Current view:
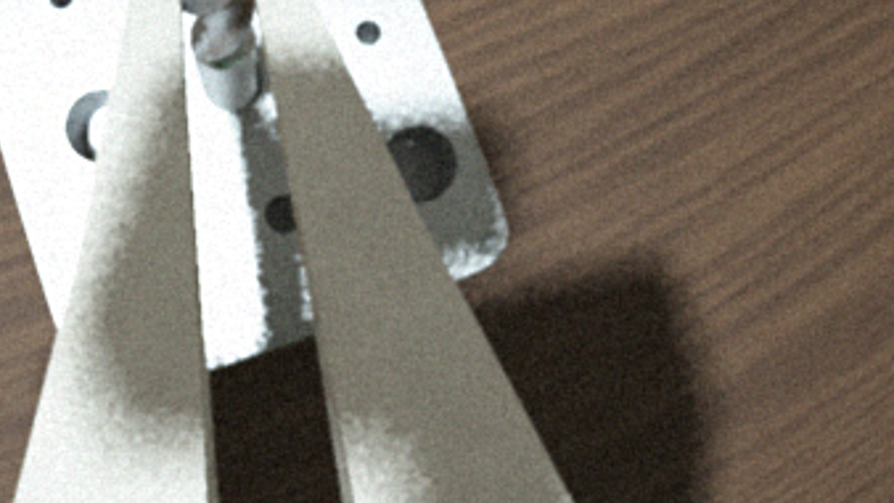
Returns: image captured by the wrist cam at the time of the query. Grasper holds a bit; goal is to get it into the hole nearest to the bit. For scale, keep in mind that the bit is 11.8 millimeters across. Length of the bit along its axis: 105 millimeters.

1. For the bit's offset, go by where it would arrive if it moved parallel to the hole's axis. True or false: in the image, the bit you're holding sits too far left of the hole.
True
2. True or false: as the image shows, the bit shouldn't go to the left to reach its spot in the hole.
True
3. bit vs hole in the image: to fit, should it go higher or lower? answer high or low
high
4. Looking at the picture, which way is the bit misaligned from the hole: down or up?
Down
